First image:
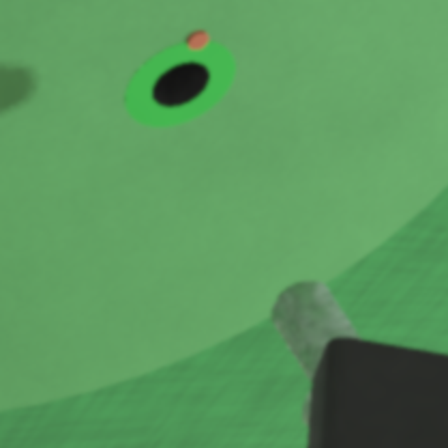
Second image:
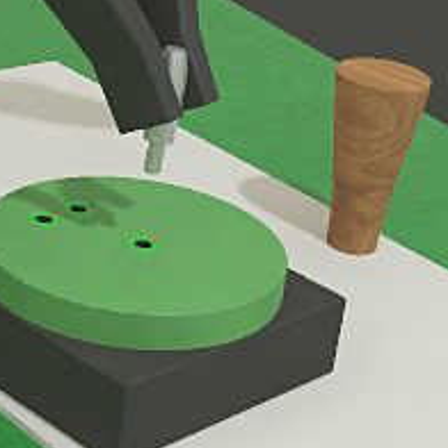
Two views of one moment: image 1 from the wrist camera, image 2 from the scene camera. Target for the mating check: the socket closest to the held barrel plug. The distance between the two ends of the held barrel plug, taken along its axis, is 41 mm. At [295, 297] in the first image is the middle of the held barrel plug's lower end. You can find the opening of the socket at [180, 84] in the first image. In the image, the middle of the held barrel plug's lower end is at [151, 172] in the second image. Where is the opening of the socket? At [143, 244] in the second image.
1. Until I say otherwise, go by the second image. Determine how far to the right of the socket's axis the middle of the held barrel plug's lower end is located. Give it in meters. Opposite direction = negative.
0.000
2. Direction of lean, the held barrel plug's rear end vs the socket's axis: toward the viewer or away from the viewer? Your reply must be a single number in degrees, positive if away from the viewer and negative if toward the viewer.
5
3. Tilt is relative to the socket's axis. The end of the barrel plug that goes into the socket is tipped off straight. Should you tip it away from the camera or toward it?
away
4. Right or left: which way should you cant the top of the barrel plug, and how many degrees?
Left, 4 degrees
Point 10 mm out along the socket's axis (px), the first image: [225, 164]
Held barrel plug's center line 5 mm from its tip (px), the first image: [321, 338]
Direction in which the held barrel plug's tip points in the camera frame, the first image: [-0.51, -0.73, 0.46]
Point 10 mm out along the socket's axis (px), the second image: [146, 216]
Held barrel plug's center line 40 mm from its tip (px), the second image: [175, 51]
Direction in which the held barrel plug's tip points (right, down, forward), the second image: [-0.17, 0.93, 0.33]
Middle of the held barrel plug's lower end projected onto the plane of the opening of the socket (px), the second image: [141, 243]
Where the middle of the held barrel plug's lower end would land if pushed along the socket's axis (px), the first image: [175, 85]
